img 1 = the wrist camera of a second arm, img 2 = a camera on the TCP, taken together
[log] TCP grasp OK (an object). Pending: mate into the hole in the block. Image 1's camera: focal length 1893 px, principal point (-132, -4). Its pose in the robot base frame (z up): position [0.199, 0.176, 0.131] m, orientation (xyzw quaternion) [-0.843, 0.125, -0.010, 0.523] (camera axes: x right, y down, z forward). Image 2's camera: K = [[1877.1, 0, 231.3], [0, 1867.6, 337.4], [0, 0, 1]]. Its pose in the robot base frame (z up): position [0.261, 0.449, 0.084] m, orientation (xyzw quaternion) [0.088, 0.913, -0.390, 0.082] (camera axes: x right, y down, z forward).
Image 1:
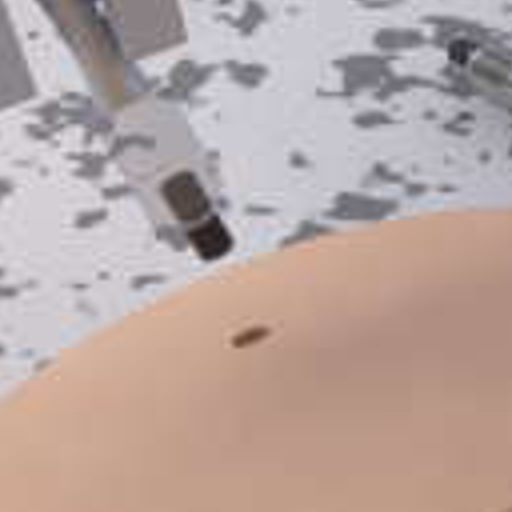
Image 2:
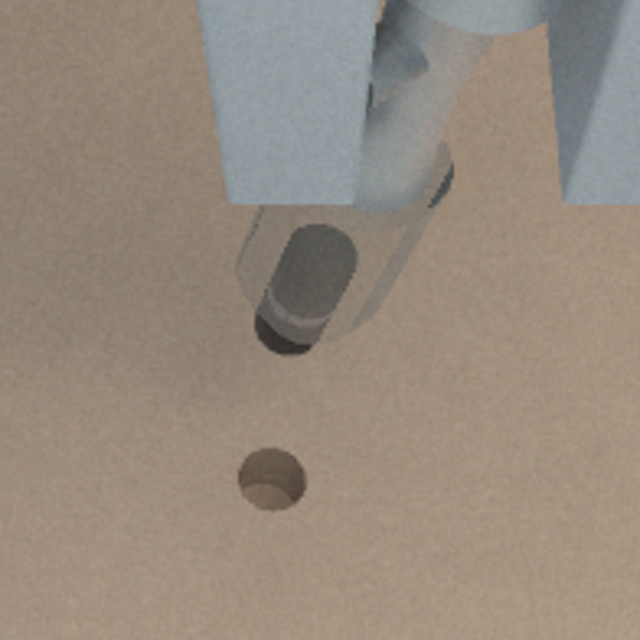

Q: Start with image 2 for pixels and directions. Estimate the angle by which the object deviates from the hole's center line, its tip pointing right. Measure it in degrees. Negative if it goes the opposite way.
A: -6.8
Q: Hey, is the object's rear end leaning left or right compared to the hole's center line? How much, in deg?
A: 6.8 degrees right
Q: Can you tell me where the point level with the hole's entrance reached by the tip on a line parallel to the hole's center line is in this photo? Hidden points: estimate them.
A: (268, 407)
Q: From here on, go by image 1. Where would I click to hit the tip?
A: (218, 251)
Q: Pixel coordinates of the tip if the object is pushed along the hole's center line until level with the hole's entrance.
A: (262, 350)
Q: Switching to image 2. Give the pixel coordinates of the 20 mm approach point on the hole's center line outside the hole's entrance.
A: (300, 362)
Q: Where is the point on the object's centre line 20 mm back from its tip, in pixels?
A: (360, 177)
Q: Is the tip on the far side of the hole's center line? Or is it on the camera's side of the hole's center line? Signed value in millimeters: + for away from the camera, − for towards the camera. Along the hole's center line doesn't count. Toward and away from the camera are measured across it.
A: +5.6
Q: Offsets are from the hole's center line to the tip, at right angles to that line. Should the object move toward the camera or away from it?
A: toward
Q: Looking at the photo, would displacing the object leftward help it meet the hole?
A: No
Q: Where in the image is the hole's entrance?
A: (272, 478)
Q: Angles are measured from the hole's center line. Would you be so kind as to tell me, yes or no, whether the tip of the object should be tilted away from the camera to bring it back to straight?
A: Yes
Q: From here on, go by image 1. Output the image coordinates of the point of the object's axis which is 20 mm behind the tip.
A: (134, 113)
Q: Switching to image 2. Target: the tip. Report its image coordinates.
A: (286, 327)
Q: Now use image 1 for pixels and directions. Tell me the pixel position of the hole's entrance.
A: (250, 336)
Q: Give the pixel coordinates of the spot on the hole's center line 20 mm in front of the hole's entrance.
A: (187, 194)
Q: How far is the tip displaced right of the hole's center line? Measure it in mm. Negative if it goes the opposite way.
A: +0.6
